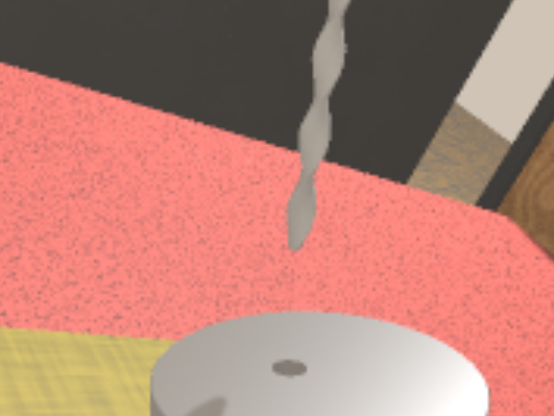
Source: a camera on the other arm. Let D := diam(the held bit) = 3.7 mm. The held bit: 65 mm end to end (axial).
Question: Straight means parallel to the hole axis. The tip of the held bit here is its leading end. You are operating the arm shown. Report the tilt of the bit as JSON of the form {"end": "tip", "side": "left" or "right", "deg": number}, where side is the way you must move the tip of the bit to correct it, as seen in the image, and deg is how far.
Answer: {"end": "tip", "side": "right", "deg": 7}

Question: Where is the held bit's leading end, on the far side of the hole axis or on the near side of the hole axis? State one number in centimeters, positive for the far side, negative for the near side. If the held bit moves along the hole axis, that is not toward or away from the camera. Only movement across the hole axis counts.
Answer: 0.21

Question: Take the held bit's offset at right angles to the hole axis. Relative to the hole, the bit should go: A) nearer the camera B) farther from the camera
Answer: A

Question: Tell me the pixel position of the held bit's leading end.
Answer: (294, 246)

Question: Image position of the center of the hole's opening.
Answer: (289, 368)

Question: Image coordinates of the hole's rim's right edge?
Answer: (307, 368)

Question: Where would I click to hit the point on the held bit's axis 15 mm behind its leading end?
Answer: (316, 126)

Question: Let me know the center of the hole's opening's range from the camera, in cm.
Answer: 11.0 cm

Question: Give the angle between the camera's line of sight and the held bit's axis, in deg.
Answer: 73°

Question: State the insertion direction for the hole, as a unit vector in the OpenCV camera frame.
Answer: [-0.06, 0.94, 0.34]

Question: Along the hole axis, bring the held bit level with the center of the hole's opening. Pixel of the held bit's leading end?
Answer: (289, 360)

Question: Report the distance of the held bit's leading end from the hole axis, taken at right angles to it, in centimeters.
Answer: 0.21 cm
